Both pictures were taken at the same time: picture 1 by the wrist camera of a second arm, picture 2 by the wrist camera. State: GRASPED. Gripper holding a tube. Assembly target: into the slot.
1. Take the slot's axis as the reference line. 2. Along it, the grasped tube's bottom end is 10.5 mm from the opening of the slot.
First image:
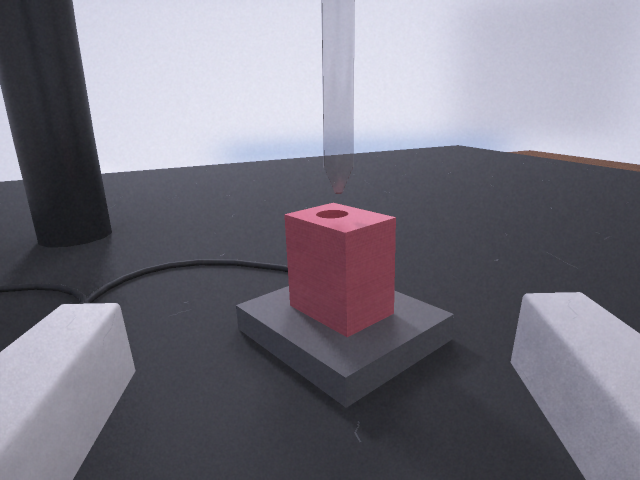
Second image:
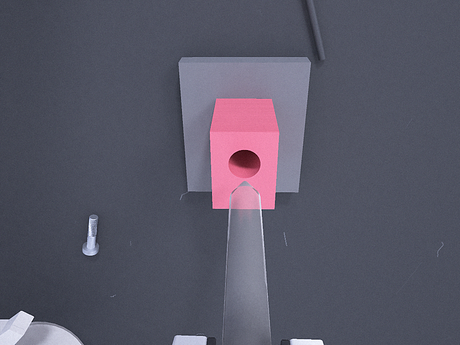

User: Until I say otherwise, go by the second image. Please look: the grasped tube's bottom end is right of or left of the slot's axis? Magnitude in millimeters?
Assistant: Right, 0.1 mm
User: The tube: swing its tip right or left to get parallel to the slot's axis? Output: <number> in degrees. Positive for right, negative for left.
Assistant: -0.1
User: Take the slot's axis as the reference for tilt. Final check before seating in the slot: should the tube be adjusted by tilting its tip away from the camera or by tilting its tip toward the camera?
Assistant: It should be adjusted by tilting its tip 1.6° away from the camera.
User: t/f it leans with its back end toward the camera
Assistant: false
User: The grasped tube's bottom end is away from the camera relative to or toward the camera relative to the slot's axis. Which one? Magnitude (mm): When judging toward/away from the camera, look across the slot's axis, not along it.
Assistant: Away, 4.5 mm
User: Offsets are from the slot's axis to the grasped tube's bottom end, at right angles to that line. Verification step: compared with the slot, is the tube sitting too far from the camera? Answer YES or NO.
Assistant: YES
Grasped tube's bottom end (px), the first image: [338, 193]
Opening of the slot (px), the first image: [332, 214]
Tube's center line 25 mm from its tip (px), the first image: [338, 136]
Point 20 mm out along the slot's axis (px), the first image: [331, 171]
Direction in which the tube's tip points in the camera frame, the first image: [0.02, 0.94, 0.33]
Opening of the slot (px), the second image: [244, 164]
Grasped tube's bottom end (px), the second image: [244, 184]
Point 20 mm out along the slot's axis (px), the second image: [244, 186]
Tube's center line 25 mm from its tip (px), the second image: [245, 218]
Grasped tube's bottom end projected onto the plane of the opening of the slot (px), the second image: [244, 172]
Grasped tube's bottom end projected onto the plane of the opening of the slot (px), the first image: [339, 215]
